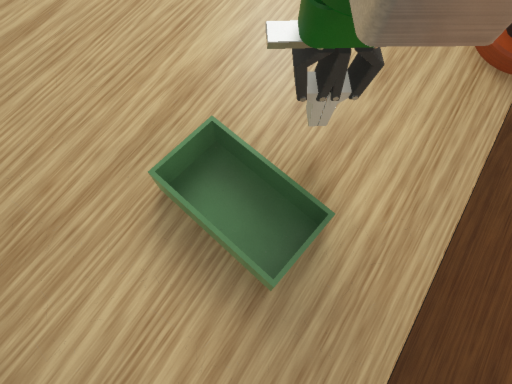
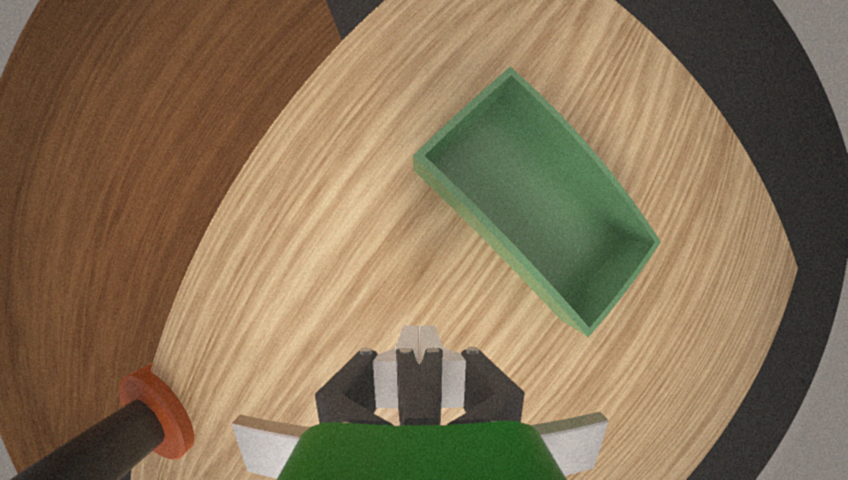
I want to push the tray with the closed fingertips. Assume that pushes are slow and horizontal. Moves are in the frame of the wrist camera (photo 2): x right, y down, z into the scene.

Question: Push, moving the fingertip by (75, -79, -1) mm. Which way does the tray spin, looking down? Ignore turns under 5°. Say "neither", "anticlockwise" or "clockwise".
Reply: neither
